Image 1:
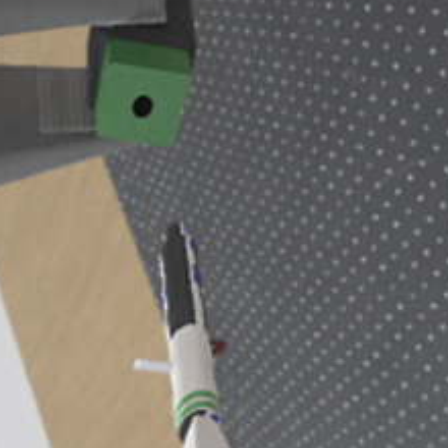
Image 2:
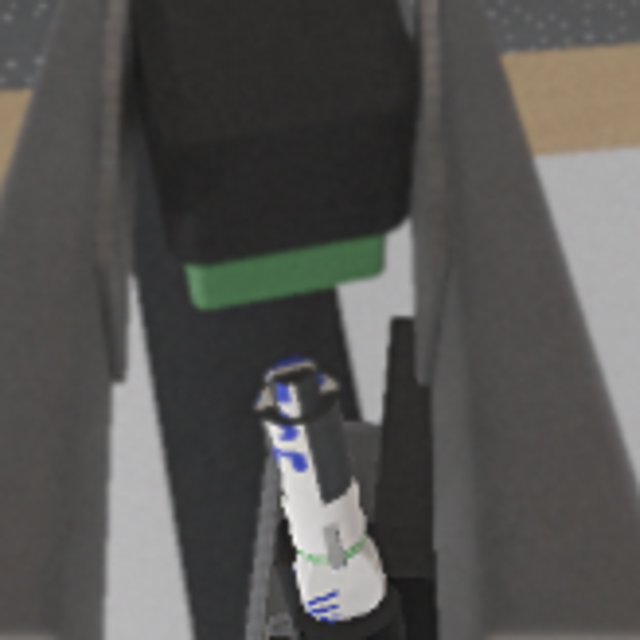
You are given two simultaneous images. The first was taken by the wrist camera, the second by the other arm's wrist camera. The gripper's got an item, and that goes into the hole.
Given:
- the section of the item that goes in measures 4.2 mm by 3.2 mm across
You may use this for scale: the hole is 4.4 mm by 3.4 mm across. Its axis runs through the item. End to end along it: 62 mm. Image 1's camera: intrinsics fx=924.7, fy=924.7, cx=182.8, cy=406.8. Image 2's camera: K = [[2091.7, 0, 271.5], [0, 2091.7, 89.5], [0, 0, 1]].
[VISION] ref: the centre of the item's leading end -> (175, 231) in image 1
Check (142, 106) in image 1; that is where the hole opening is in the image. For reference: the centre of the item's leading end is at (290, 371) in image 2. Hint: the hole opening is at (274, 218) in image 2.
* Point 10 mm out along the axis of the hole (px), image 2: (275, 291)
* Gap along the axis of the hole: 28.6 mm
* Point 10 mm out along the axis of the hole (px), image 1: (145, 149)

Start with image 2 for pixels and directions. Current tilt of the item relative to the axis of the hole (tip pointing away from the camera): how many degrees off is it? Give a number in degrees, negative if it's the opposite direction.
-1

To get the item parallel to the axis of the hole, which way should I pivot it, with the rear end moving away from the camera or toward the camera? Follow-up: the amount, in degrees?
Toward, 1°

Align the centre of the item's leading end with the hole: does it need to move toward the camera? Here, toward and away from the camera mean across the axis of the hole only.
Yes

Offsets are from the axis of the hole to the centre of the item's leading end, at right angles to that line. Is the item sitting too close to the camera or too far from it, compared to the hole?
Too far

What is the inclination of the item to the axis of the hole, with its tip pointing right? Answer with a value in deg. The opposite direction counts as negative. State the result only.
-6

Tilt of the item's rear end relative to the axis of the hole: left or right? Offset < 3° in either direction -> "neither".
Right
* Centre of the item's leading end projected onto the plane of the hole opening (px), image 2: (289, 179)
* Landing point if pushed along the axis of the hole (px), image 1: (164, 100)
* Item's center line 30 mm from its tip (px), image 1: (194, 393)

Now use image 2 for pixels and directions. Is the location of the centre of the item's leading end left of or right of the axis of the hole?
Right

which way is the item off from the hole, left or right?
right

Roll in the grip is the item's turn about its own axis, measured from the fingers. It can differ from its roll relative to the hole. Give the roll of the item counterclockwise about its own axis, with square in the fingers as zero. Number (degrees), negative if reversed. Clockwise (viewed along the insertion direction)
-19

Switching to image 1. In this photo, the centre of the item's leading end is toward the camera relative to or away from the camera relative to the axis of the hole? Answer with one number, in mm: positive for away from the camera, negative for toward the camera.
-0.9
